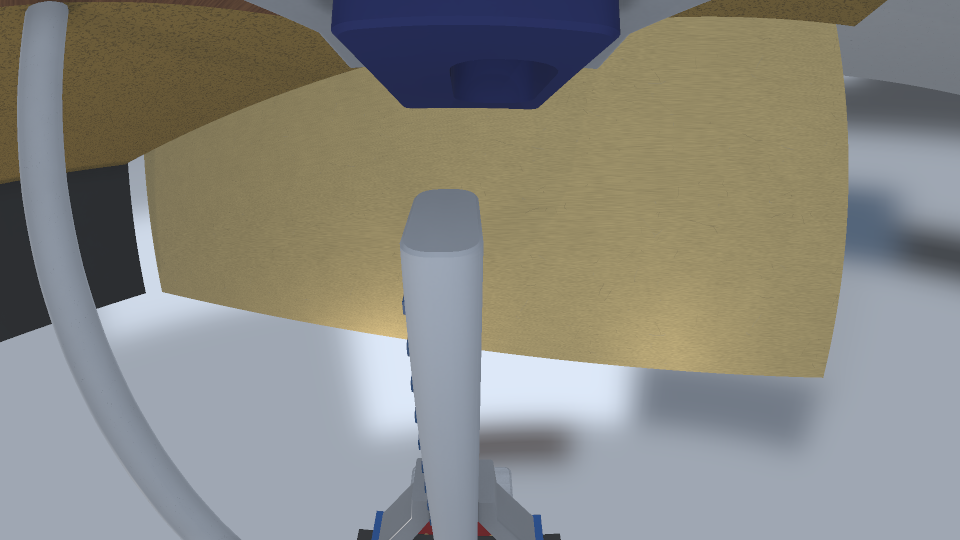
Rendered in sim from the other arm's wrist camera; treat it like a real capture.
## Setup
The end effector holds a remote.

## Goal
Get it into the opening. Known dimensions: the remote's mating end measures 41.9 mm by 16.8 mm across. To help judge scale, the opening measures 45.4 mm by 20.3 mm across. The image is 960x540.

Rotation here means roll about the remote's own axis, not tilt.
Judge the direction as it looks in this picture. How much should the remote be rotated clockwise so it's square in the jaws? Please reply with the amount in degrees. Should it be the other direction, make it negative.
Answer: 2
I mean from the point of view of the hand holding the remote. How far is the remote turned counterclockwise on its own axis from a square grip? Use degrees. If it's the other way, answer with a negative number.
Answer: -2
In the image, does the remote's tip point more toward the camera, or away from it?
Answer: toward
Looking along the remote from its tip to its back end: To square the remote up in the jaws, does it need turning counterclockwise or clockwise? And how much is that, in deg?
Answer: clockwise, 2°
